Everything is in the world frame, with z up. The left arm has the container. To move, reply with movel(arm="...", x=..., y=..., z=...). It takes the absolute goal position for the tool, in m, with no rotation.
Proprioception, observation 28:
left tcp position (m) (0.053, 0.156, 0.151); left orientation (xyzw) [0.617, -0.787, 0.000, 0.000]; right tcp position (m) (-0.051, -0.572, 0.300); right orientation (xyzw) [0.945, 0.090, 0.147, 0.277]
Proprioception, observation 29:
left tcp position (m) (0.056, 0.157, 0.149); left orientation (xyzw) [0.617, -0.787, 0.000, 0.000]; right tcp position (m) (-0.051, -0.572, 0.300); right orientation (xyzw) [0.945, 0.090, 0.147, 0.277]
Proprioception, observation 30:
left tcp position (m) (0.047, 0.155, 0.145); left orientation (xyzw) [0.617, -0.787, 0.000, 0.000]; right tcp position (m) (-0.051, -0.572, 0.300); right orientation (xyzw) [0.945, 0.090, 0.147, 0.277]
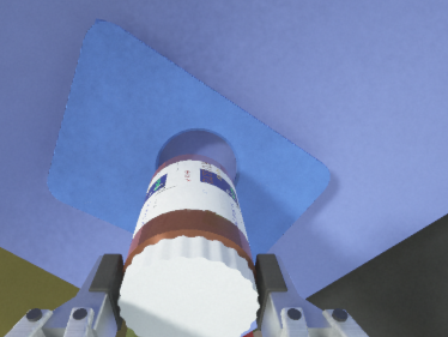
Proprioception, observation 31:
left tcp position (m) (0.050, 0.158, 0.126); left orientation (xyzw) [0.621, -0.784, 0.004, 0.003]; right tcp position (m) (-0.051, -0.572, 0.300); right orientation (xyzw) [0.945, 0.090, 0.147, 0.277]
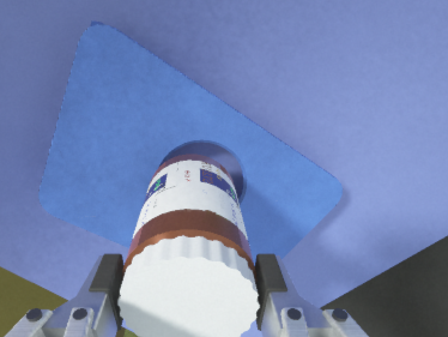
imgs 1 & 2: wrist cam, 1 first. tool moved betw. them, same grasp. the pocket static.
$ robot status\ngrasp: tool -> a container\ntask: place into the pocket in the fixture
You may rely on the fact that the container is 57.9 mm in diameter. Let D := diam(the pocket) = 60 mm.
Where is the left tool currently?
(0.050, 0.158, 0.126)
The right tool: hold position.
movel(arm="right", x=-0.051, y=-0.572, z=0.300)
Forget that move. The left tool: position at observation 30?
(0.047, 0.155, 0.145)
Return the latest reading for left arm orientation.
[0.621, -0.784, 0.004, 0.003]
